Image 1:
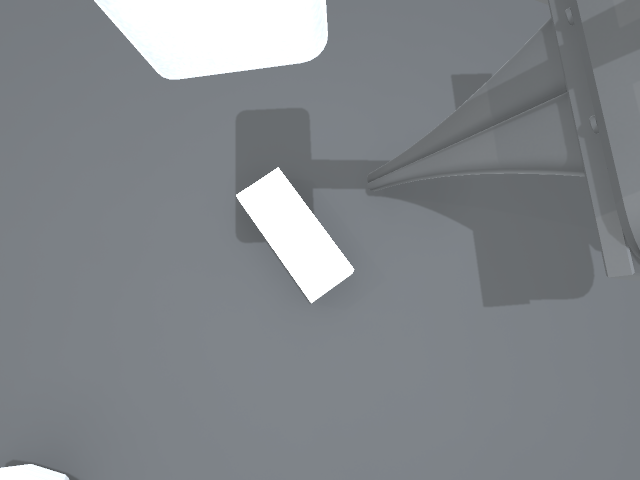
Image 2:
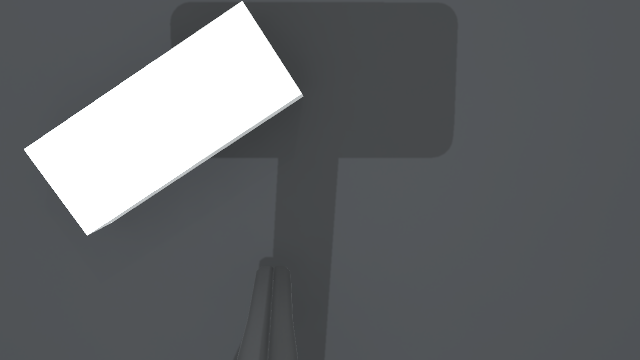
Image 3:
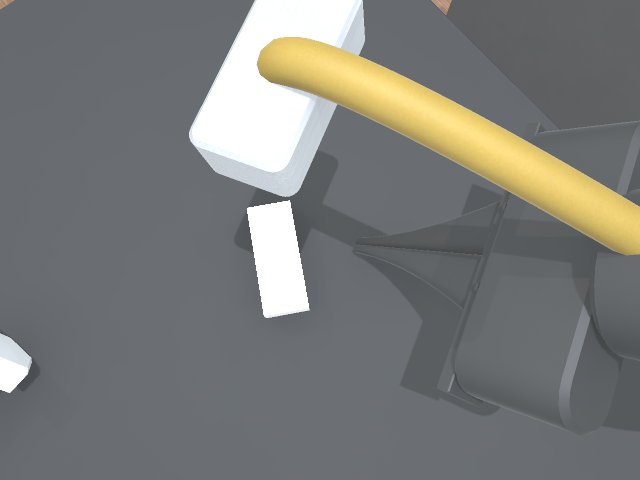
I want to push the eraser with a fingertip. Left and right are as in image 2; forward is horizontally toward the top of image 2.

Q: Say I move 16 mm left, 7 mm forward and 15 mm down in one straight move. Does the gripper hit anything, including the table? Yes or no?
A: Yes
